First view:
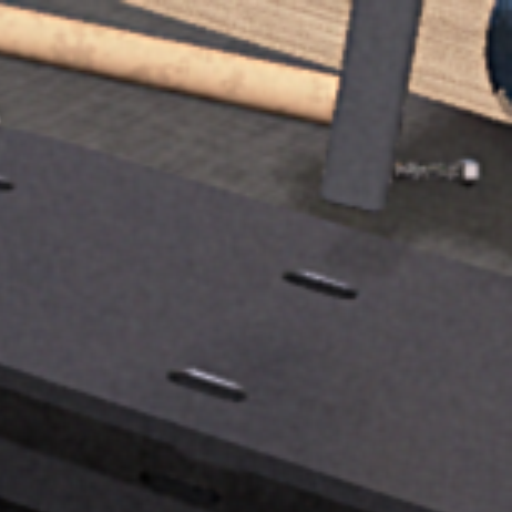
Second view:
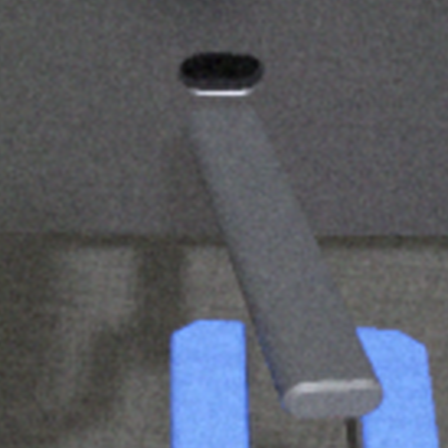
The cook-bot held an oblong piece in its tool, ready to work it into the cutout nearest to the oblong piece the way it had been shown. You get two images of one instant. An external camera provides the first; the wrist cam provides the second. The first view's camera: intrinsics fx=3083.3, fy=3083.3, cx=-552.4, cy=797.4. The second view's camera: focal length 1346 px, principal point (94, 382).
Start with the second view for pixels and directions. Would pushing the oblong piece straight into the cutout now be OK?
Not yet. Tilt the oblong piece's tail end 6.1° left and 7.3° farther from the camera, pivoting on its tip. Shift the oblong piece 1.1 mm right and 2.1 mm farther from the camera. Then guide it straight in.
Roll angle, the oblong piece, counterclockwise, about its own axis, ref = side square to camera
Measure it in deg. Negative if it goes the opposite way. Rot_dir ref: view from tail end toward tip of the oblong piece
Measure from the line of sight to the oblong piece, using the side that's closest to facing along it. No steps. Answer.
-24.7
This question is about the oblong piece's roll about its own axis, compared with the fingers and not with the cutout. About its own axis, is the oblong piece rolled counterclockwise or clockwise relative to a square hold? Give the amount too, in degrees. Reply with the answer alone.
counterclockwise, 1.2°
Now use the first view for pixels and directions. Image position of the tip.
(352, 203)
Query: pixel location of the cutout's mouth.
(320, 284)
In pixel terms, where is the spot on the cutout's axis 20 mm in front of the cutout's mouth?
(357, 156)
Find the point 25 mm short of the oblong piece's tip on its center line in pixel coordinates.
(380, 41)
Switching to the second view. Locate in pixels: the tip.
(221, 123)
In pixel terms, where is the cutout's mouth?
(221, 73)
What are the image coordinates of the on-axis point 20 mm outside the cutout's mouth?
(237, 164)
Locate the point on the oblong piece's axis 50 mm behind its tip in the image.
(317, 359)
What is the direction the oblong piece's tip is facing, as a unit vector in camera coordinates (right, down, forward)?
[-0.11, -0.61, 0.78]
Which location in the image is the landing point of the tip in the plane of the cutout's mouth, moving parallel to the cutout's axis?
(210, 62)
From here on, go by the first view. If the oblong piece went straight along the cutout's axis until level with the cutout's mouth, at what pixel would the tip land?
(327, 291)
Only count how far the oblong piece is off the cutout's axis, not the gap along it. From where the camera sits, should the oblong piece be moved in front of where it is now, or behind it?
behind
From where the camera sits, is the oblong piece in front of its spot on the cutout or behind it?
in front
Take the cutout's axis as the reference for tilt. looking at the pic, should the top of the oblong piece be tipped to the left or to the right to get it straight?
right
